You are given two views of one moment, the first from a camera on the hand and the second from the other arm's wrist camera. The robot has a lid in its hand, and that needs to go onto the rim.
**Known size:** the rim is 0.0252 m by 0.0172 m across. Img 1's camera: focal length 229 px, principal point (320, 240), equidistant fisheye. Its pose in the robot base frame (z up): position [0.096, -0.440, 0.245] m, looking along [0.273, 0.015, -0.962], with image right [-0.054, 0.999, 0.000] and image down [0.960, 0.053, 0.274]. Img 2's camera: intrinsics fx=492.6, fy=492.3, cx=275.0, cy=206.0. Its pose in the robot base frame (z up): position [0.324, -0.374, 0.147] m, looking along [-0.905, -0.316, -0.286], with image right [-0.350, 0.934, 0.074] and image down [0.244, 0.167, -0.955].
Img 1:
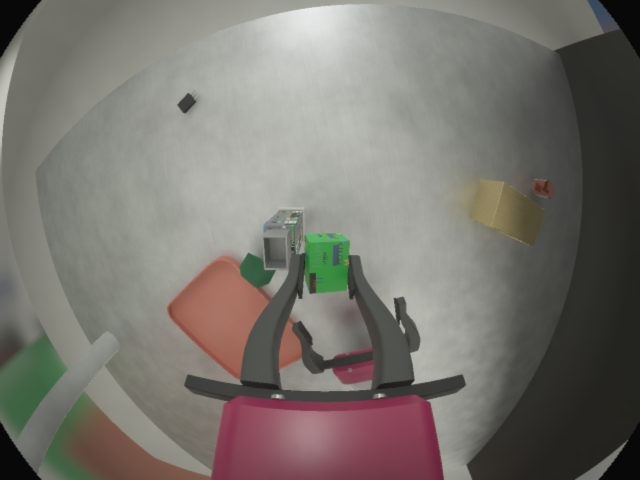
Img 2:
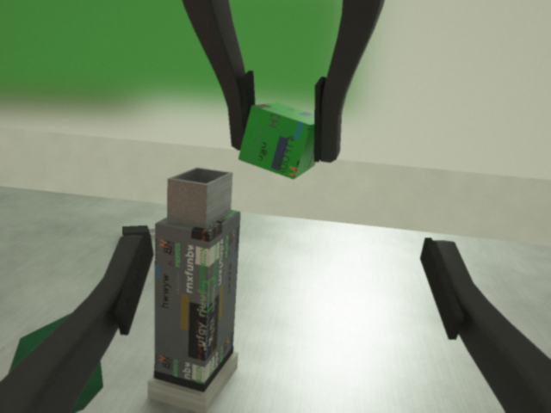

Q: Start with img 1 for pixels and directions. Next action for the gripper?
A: Swing the lid's back end 11° to the left and 4° further from the camera, pivoting on its leading end. Move the lid 30 mm to the left and 10 mm further from the camera. Then slide it straight on.
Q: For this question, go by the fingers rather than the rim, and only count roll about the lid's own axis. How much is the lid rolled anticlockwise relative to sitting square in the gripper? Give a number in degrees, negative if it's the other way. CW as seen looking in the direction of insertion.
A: 0
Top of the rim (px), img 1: (275, 253)
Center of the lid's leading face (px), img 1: (321, 256)
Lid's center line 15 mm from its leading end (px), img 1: (327, 264)
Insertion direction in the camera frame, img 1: [0.00, -0.27, 0.96]
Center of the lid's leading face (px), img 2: (278, 163)
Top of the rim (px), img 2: (201, 175)
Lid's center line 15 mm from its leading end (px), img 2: (288, 126)
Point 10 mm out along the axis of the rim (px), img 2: (202, 151)
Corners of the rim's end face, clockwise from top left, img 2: (167, 178), (196, 167), (232, 172), (207, 184)
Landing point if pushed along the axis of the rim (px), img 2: (276, 185)
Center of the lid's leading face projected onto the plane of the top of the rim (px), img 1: (321, 251)
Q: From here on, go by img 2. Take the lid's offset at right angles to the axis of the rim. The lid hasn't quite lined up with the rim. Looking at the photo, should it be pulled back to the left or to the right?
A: It should be pulled back to the left.
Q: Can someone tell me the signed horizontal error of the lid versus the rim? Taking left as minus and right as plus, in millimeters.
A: +30 mm
